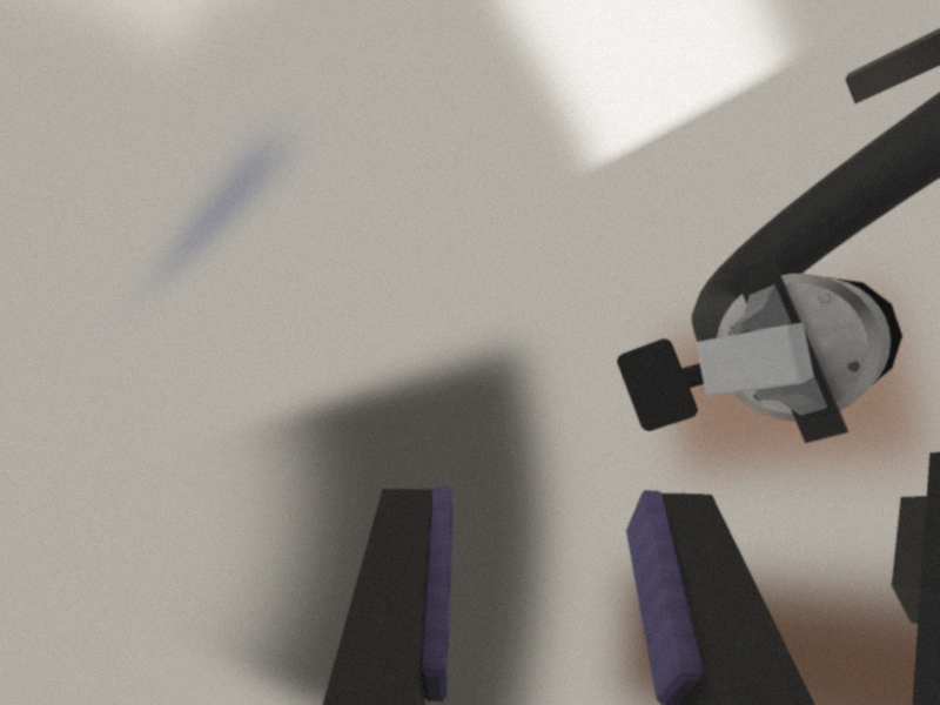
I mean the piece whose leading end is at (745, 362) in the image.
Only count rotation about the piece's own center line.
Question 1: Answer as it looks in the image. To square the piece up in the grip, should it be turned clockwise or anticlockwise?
anticlockwise
